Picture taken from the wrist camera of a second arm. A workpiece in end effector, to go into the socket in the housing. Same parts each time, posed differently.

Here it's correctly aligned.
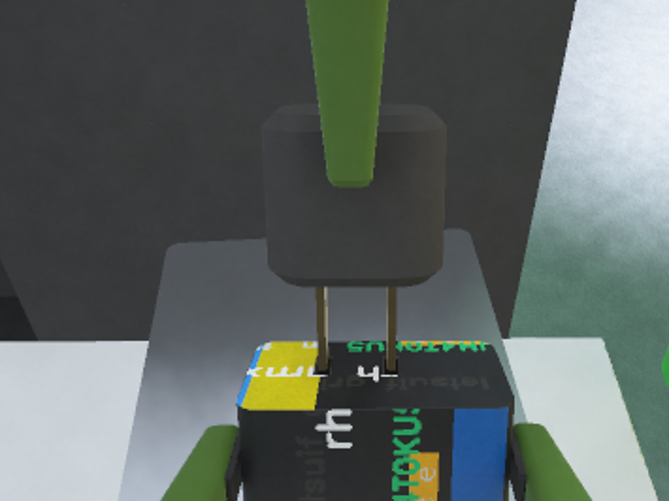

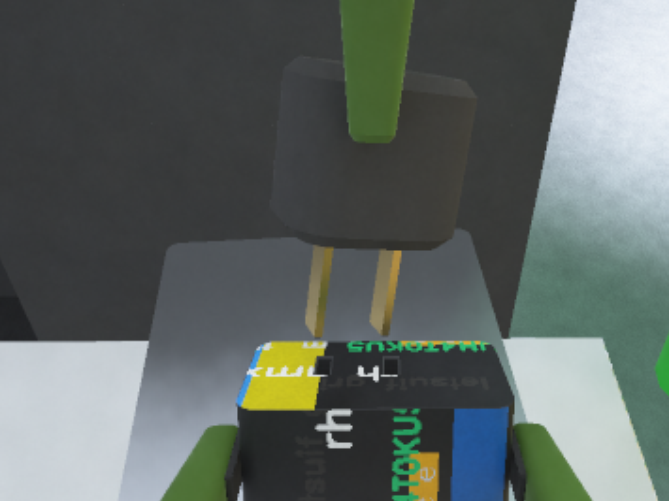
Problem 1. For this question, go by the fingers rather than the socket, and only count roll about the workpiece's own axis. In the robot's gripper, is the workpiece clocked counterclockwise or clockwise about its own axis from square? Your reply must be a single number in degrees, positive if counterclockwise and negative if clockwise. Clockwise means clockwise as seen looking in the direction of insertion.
20
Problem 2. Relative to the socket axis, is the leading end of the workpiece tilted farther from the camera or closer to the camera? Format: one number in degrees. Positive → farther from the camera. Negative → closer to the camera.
0
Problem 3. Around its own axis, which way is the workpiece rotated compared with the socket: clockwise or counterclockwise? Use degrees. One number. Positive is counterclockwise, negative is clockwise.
20

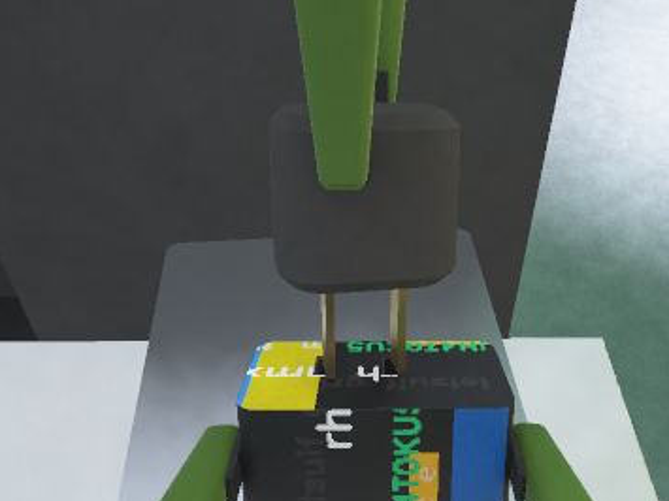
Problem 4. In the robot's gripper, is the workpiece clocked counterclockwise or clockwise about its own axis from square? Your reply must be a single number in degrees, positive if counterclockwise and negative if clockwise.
17
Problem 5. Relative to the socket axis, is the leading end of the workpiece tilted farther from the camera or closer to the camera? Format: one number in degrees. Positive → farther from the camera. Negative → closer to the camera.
0
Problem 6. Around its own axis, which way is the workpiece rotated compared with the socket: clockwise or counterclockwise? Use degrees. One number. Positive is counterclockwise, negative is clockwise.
11

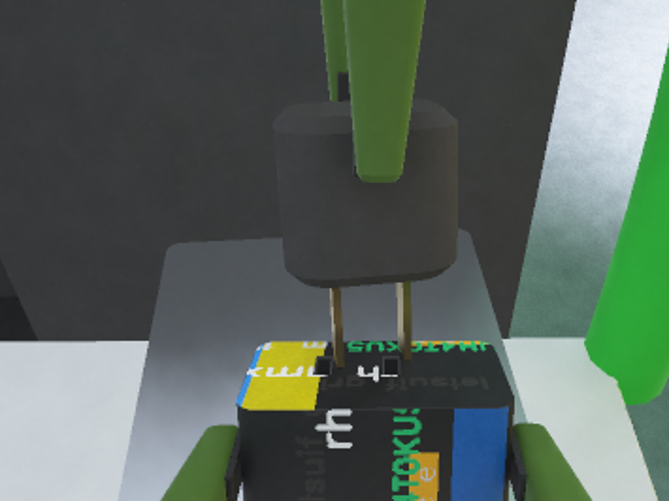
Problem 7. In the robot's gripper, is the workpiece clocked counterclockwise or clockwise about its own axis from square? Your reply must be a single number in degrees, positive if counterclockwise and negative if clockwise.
0
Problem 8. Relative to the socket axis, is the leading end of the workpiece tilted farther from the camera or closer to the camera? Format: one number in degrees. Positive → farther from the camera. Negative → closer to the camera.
2
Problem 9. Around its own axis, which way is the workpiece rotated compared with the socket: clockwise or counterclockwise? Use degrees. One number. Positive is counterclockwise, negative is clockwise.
8

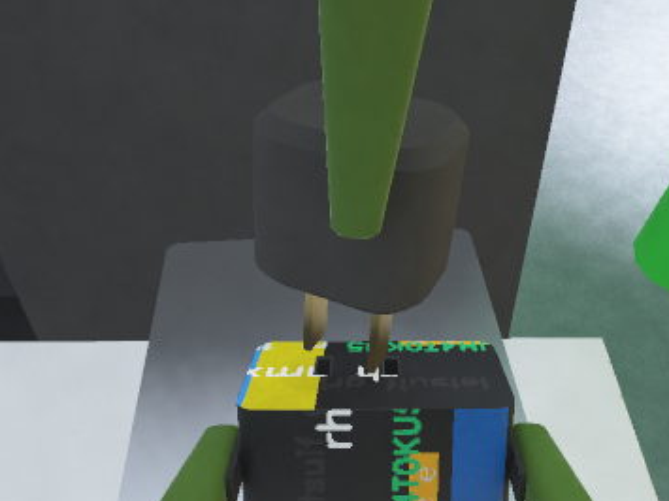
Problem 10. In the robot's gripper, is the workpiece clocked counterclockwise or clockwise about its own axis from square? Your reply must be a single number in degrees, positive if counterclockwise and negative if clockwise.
-23
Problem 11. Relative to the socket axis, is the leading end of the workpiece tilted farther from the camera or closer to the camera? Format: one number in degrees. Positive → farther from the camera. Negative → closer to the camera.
16
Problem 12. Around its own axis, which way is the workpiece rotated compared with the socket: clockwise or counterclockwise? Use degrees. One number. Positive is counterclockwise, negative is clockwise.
-23
